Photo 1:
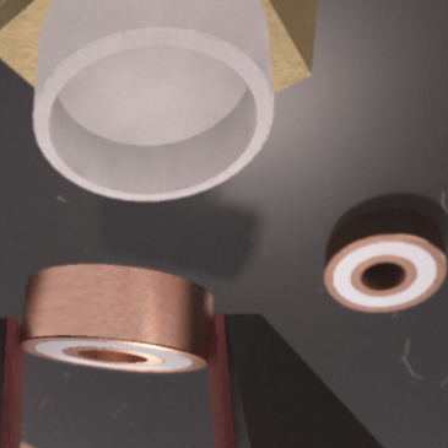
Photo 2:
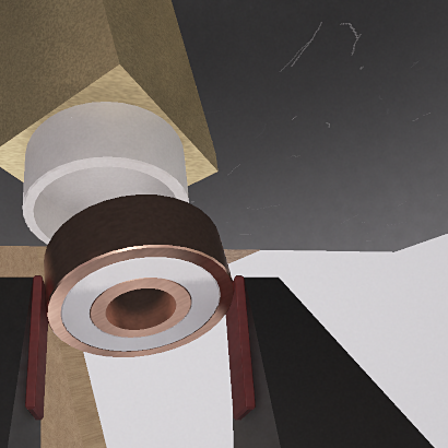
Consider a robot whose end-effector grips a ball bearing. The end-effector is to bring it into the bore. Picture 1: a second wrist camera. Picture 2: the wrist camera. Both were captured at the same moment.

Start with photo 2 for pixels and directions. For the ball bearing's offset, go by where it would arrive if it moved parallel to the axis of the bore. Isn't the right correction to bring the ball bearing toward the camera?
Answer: No

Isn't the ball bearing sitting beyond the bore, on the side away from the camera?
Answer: No

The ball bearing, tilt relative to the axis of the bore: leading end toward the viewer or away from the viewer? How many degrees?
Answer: 9° away

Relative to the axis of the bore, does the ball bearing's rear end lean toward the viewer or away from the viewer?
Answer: toward

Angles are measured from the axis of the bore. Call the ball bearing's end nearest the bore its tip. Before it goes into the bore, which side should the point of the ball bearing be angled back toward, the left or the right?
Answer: It should be angled back toward the right.

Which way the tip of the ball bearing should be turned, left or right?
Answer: It should be turned to the right.

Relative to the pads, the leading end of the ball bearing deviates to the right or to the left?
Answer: left
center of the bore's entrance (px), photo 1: (151, 133)
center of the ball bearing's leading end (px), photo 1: (119, 295)
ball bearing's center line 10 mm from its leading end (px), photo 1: (114, 343)
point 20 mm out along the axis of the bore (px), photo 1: (150, 228)
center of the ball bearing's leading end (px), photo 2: (132, 261)
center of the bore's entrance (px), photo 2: (106, 216)
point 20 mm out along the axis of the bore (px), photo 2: (108, 283)
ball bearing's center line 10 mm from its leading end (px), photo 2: (139, 299)
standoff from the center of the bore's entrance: 24.6 mm
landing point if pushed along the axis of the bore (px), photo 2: (128, 170)
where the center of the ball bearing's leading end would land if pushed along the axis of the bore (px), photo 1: (121, 190)

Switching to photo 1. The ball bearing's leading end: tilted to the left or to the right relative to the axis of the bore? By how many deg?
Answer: 5° right

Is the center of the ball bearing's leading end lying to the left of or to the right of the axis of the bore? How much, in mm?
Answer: 5.8 mm left

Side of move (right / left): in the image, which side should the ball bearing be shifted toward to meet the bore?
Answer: Right
